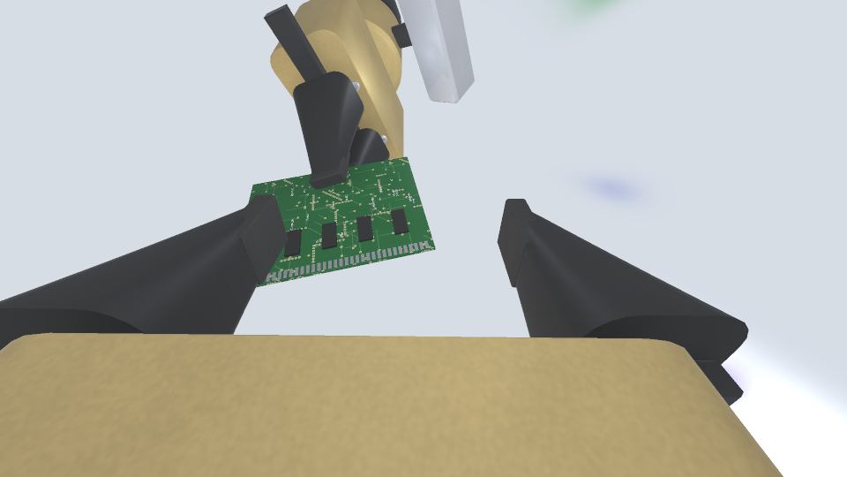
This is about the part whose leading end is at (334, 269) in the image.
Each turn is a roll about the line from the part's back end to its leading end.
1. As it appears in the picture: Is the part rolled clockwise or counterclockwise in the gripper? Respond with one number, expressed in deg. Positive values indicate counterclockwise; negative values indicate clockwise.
-16
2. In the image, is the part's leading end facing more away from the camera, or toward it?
Toward
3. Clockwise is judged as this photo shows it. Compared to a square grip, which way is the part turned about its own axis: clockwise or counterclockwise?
Clockwise
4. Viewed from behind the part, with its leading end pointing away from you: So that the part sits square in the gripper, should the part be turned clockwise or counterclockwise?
Clockwise
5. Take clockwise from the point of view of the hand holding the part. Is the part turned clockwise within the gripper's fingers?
No
